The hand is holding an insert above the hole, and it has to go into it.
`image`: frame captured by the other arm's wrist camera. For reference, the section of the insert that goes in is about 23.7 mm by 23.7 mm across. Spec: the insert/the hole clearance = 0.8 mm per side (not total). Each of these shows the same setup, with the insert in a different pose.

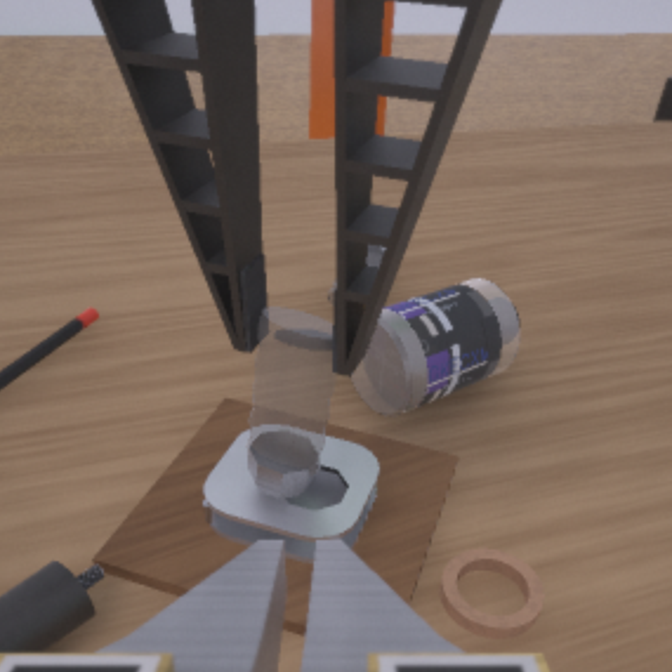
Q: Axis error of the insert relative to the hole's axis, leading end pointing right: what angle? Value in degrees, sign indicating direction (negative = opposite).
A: -6

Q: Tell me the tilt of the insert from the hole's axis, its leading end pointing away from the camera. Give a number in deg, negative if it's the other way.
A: -1

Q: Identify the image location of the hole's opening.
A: [313, 486]

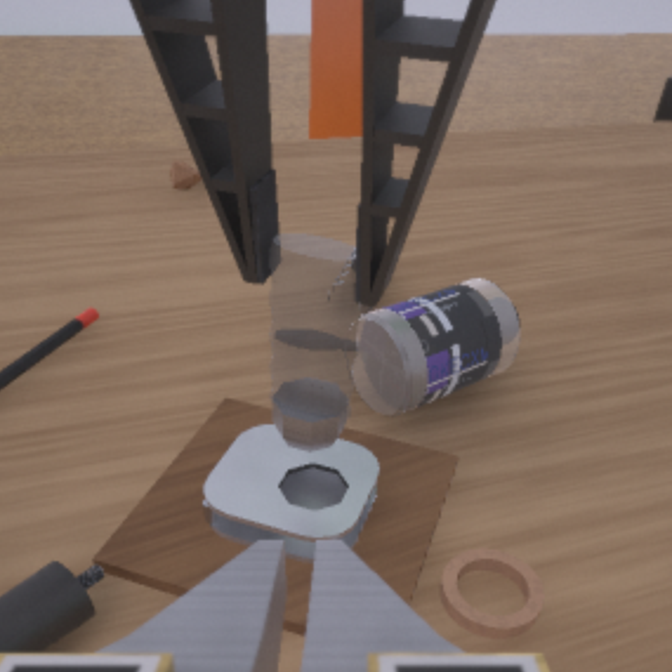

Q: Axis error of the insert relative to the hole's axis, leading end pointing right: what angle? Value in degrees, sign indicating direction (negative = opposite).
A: -1

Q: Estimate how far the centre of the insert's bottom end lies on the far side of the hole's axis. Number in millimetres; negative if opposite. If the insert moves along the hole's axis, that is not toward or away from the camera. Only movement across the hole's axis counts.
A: -4.5

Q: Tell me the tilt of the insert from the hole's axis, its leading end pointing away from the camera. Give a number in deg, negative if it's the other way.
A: +1

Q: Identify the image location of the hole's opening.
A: [313, 486]

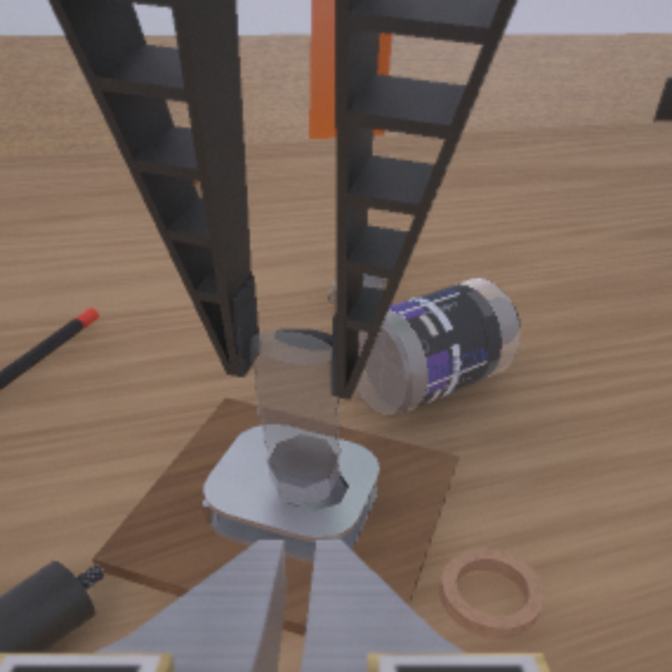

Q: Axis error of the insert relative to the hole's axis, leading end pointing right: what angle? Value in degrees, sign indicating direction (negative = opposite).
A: +4

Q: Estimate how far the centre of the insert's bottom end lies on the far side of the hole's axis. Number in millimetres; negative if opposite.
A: -1.7

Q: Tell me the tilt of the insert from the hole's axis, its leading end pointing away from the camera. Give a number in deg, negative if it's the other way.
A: +9

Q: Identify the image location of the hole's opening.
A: [313, 486]

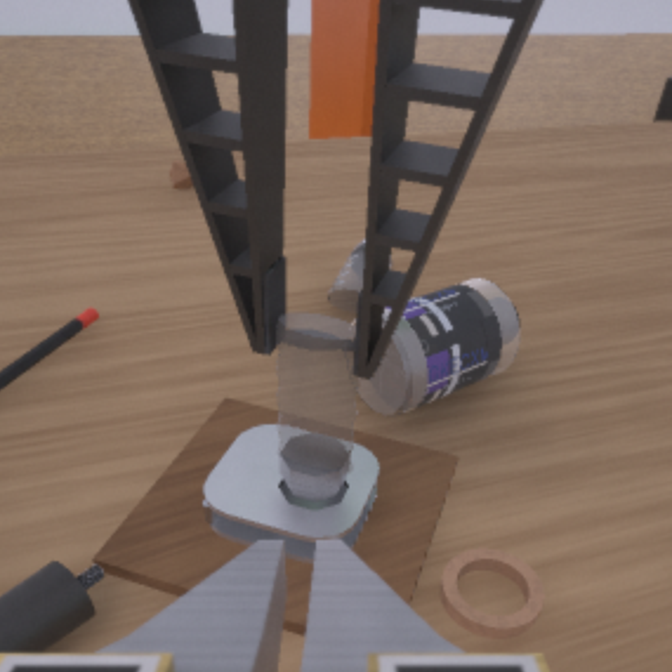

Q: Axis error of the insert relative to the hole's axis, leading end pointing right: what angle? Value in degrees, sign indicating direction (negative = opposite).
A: 0

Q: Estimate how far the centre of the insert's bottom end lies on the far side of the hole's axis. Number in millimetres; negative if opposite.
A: 0.0

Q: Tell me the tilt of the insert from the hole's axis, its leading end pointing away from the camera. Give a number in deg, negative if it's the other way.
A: 0

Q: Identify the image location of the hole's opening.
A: [313, 486]

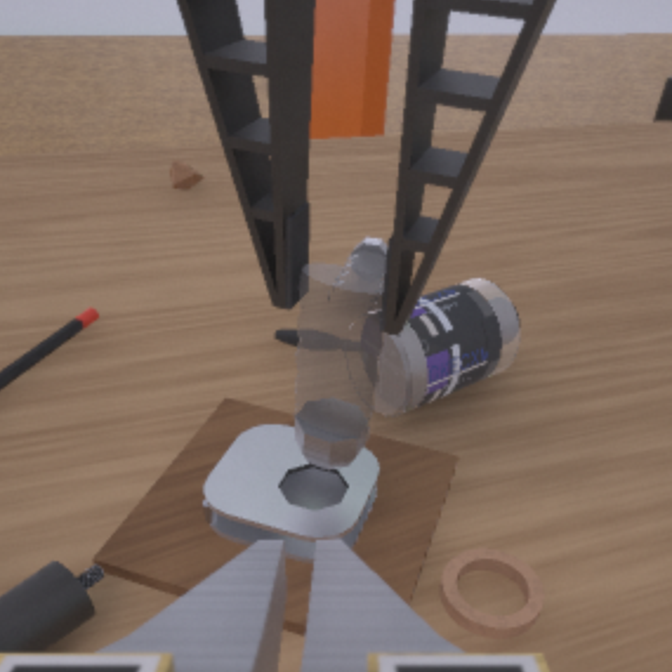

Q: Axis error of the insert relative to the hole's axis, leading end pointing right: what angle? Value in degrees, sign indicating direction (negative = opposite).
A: -2

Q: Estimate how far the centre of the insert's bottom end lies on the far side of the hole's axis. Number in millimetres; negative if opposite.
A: -1.7

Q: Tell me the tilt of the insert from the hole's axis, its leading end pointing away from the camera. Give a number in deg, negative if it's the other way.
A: +1

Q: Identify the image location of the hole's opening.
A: [313, 486]

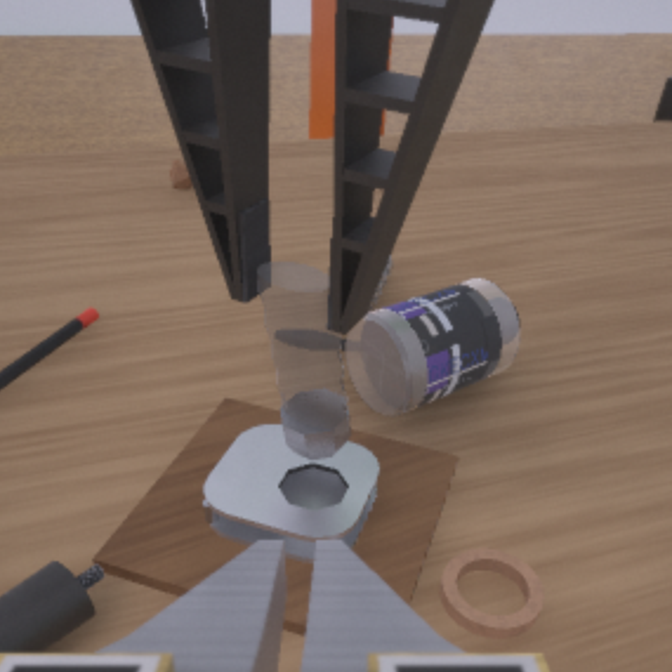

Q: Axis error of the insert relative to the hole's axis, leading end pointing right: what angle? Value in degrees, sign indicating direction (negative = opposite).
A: +8

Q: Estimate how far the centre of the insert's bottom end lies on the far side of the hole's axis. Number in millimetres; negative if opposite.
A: +4.8

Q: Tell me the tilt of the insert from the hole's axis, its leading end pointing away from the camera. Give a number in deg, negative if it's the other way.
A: +4

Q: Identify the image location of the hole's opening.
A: [313, 486]

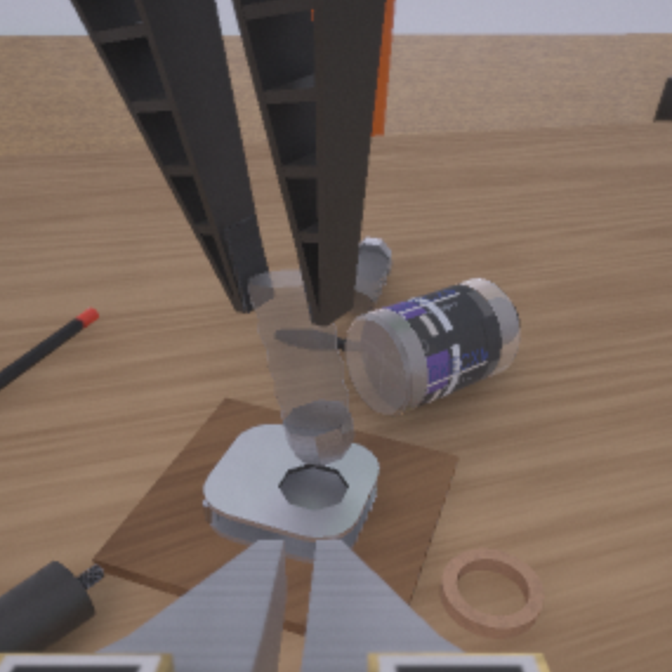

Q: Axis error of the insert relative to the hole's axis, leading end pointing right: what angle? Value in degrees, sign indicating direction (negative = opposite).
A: +13

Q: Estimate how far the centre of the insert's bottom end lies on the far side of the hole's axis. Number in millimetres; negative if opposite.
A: +7.2

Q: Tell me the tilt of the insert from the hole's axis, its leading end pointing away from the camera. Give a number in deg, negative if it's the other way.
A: -5

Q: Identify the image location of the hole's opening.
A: [313, 486]

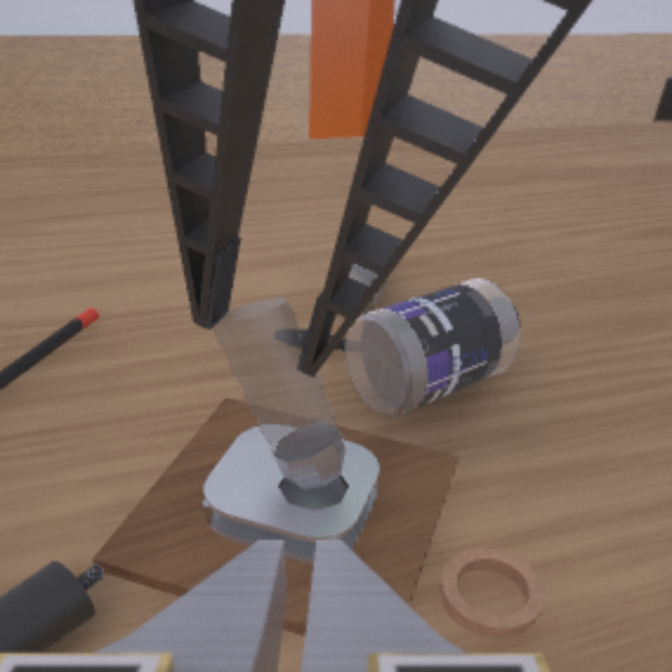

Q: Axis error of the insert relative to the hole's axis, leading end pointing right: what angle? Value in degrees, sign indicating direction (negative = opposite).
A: +22

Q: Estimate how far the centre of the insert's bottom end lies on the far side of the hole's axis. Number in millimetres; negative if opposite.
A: +1.9

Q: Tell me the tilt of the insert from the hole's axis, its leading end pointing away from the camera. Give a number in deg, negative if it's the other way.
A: -8

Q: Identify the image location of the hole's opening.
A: [313, 486]
